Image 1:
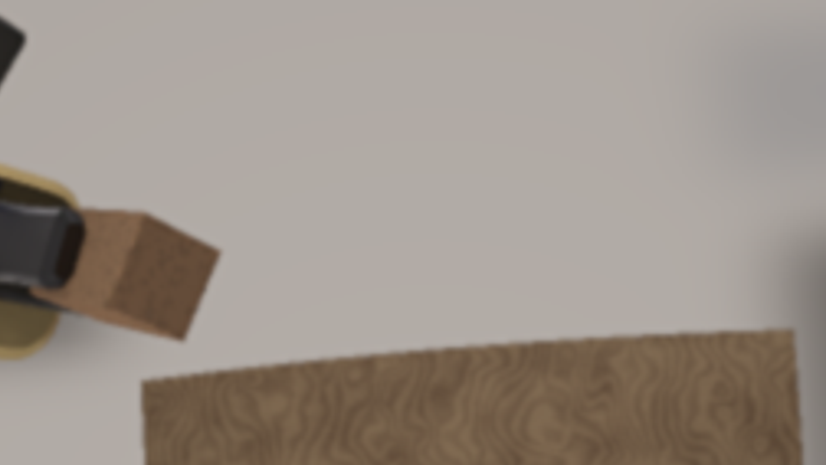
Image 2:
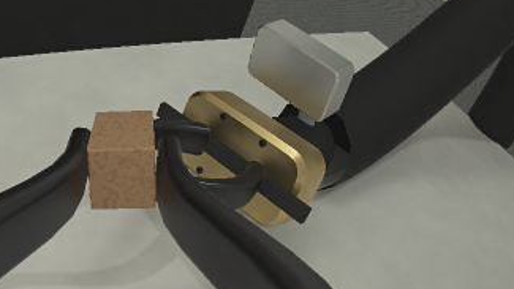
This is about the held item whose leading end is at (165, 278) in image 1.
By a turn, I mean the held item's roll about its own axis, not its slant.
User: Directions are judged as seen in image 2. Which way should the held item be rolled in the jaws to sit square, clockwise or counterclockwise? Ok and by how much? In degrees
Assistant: 7° clockwise
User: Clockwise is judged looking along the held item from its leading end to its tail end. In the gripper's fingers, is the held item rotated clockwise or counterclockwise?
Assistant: clockwise
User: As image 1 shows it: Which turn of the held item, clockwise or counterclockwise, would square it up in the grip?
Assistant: counterclockwise
